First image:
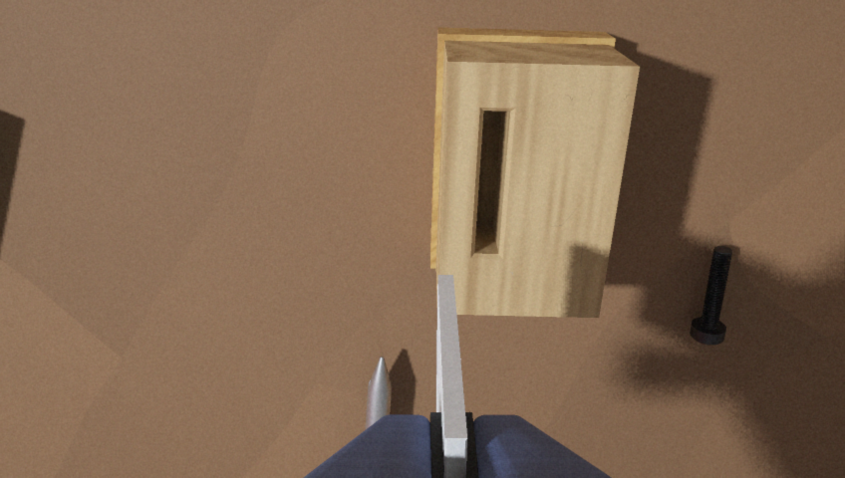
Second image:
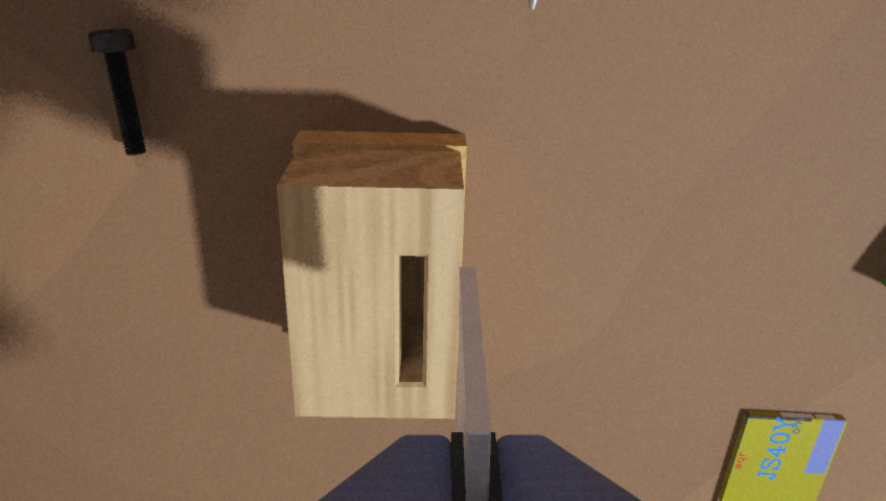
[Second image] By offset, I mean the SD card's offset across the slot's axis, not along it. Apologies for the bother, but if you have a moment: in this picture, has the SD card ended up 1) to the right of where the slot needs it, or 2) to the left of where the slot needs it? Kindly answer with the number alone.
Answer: 1

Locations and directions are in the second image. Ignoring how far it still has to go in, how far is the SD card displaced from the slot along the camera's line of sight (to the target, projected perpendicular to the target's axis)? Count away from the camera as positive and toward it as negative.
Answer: -14 mm

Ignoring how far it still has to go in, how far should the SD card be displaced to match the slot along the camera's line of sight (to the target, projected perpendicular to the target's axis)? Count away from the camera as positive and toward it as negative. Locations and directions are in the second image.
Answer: +14 mm
